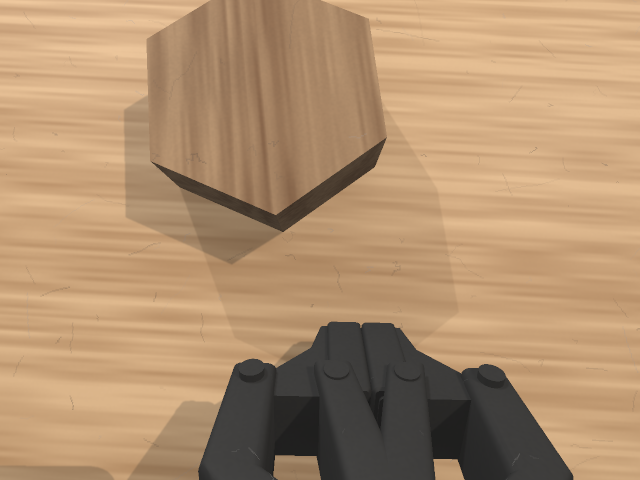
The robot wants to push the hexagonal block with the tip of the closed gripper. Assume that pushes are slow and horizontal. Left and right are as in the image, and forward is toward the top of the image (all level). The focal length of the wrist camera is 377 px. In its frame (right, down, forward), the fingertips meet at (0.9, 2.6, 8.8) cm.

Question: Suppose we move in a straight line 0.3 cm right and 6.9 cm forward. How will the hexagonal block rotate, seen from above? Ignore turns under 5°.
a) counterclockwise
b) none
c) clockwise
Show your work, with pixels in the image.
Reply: The push goes from (358, 352) to (363, 85).
In the image, it goes mostly up.
The center of mass is at (268, 107). Projected to the push's height, it's at (270, 113).
The push's line passes right of the center of mass.
Pushing up, right of the center of mass, turns it counterclockwise.
Answer: a
